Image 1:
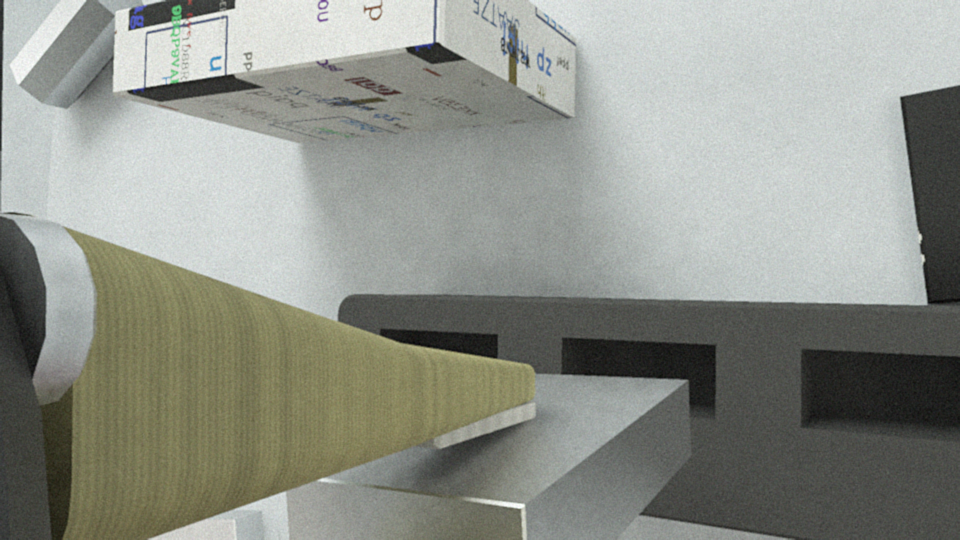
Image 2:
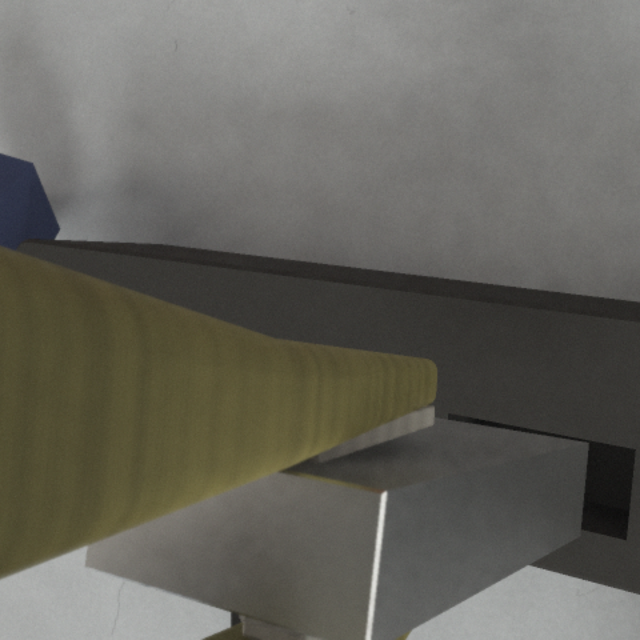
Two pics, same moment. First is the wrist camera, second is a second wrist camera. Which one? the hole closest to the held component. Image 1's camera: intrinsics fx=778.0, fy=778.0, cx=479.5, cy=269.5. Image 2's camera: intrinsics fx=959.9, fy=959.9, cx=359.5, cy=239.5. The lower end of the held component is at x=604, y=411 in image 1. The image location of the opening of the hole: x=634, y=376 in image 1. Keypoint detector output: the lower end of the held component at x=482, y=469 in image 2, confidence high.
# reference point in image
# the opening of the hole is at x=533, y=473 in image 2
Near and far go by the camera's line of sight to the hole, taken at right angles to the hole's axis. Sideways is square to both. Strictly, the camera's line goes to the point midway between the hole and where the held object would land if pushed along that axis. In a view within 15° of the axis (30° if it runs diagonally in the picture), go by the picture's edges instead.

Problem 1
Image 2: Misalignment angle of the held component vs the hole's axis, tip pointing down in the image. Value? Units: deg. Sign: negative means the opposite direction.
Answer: 4

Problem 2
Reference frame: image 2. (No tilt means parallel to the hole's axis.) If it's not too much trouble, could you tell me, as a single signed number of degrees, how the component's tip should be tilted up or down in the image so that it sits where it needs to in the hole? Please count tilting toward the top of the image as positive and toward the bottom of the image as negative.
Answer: +4°

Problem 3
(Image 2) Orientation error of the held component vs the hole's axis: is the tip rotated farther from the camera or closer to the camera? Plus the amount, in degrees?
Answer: 3° farther

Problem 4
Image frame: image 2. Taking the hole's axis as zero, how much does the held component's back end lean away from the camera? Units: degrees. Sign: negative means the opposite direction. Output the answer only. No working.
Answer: -3

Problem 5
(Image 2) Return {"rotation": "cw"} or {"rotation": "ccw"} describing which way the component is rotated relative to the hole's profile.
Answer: {"rotation": "ccw"}

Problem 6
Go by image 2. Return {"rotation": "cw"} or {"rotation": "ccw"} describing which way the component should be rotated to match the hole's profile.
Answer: {"rotation": "cw"}

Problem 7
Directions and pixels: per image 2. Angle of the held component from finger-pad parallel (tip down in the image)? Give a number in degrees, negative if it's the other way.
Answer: 5
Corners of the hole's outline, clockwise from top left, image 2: x=448, y=413, x=635, y=449, x=626, y=540, x=440, y=495
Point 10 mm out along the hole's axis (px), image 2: x=503, y=490
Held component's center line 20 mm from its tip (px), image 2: x=400, y=489
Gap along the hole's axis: 15.3 mm
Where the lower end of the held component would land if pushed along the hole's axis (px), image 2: x=529, y=446
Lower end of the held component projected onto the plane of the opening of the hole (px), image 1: x=639, y=398
